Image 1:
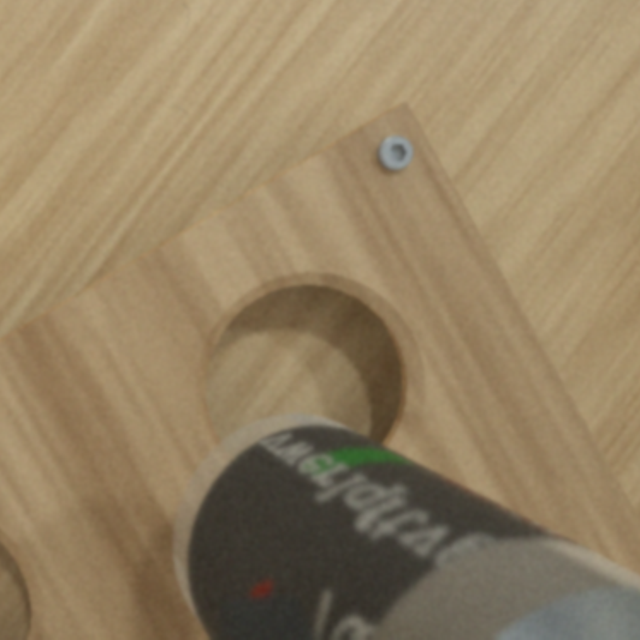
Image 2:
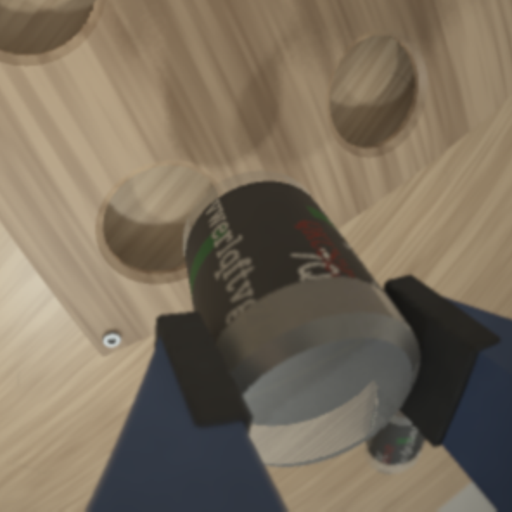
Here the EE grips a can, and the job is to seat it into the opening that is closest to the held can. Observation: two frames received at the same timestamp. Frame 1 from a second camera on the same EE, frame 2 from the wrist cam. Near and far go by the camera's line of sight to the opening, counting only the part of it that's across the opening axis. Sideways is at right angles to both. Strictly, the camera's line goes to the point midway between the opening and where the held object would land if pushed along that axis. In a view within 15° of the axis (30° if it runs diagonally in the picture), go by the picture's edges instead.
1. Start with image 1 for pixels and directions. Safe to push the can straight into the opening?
Not yet. Tilt the can's back end 8.6 deg left, pivoting on its leading end. Move the can 11.3 mm right and 10.5 mm toward the top of the picture. Then push it straight in.
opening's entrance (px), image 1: [311, 389]
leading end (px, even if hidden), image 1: [281, 527]
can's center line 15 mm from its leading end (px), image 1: [347, 587]
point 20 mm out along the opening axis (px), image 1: [364, 425]
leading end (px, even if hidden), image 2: [250, 231]
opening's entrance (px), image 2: [165, 226]
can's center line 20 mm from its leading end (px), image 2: [275, 288]
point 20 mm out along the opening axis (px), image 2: [185, 270]
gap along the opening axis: 23.9 mm
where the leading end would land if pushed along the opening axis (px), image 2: [215, 184]
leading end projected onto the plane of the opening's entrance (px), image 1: [234, 463]
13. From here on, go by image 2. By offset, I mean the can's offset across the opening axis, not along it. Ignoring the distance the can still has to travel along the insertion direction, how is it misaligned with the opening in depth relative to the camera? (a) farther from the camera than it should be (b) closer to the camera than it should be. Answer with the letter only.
b
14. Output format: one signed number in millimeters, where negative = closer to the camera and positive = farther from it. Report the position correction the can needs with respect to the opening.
2.9
